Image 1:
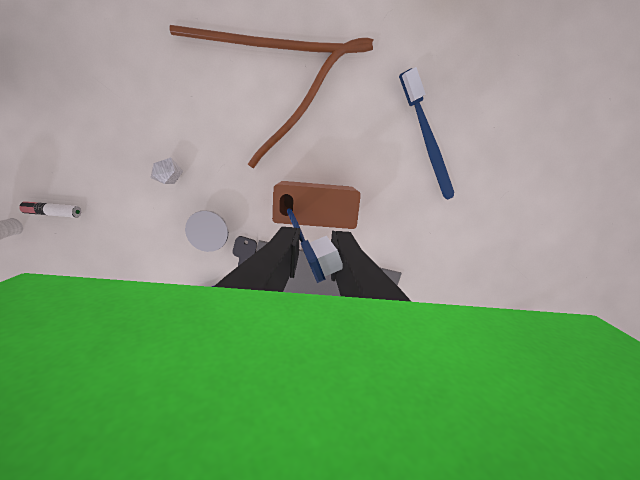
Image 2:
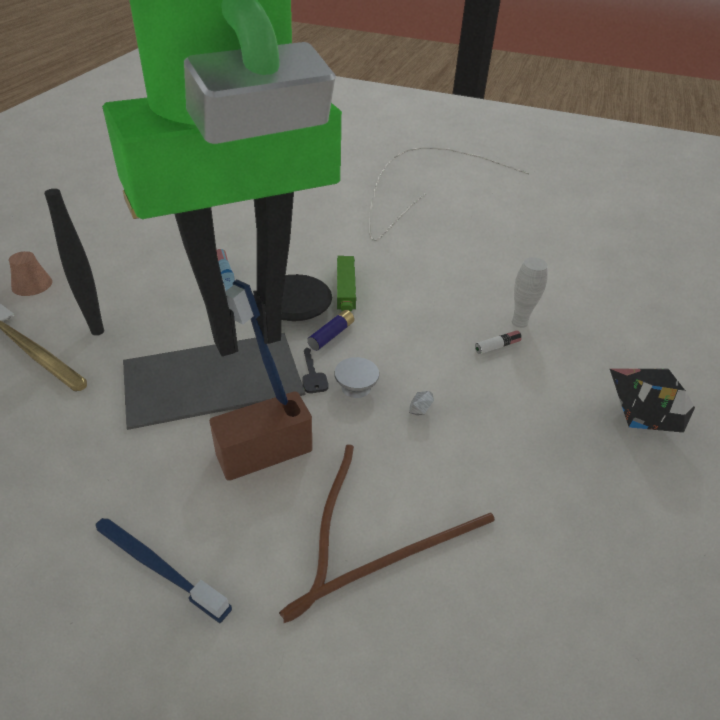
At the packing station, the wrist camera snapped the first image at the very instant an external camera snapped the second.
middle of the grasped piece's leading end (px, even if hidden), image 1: (290, 213)
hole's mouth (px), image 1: (286, 205)
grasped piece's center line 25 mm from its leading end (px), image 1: (294, 221)
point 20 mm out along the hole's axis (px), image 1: (283, 209)
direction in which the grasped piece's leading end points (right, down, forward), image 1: [-0.20, -0.30, 0.93]
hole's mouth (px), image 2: (291, 408)
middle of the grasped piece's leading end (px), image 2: (283, 402)
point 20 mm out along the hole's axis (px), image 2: (290, 388)
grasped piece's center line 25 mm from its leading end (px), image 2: (275, 379)
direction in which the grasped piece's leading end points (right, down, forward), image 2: [0.14, 0.68, 0.72]
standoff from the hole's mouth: 0.1 cm
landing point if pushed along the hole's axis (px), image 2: (283, 404)
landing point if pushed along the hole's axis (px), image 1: (290, 213)
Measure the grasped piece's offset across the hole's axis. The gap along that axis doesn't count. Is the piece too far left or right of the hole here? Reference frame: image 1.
right
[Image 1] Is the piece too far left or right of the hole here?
right
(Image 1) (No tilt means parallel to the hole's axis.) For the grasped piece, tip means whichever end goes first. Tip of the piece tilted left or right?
Left
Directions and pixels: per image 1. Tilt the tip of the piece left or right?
Right
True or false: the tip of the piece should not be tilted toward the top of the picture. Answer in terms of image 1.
True
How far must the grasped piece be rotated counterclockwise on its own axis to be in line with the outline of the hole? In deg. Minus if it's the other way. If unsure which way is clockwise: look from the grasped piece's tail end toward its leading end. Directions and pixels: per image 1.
-25
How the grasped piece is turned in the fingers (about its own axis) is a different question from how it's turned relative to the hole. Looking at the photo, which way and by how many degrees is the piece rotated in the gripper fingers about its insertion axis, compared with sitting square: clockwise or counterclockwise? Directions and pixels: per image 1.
counterclockwise, 25°
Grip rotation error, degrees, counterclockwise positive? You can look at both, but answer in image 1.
+25°
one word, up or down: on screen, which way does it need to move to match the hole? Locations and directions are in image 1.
up
